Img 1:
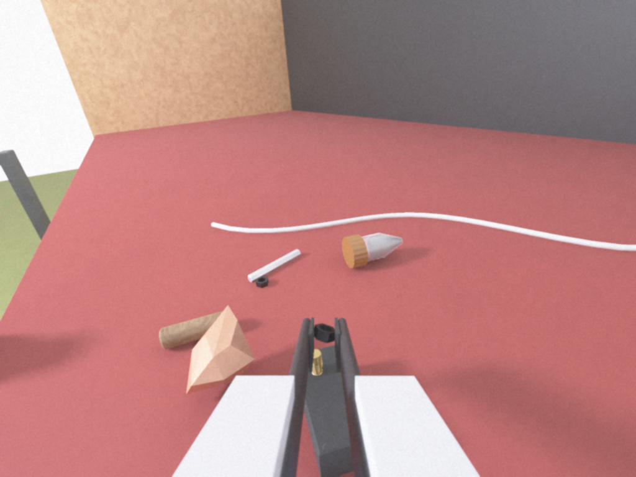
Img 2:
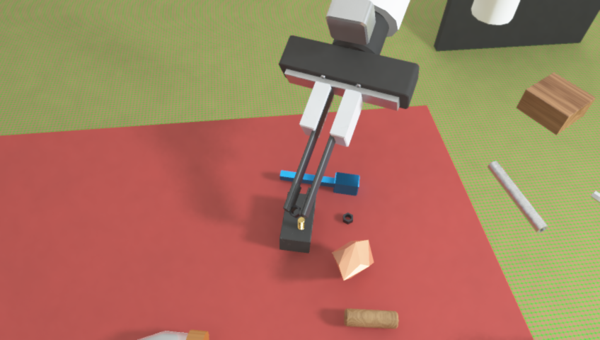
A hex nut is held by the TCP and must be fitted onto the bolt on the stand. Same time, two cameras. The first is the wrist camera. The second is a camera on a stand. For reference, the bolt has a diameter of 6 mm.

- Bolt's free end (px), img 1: (315, 353)
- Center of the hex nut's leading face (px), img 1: (323, 337)
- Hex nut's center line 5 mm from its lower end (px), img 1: (325, 328)
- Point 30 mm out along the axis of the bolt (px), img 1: (310, 306)
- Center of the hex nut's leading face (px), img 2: (296, 212)
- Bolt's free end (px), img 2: (301, 219)
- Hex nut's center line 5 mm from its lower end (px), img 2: (294, 210)
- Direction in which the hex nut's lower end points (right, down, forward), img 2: [0.40, 0.42, 0.81]
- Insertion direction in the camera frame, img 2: [-0.03, 0.64, 0.77]
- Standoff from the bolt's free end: 9.6 mm
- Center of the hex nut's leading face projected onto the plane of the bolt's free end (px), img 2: (296, 218)
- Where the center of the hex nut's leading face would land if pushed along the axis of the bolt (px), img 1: (324, 352)
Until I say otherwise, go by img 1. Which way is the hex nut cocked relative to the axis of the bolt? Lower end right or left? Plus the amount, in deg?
Left, 20°
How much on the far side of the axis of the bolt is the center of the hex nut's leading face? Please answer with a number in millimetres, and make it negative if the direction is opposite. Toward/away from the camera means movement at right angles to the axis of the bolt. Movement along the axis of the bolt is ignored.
0.2
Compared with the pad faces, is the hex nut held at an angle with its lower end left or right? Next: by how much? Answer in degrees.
Left, 15°
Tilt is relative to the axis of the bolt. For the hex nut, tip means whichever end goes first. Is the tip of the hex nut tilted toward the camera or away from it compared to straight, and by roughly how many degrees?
Toward the camera, 20°
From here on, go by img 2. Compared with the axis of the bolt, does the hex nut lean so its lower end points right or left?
Right
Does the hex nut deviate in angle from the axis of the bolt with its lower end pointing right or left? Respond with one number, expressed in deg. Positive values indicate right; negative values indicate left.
25
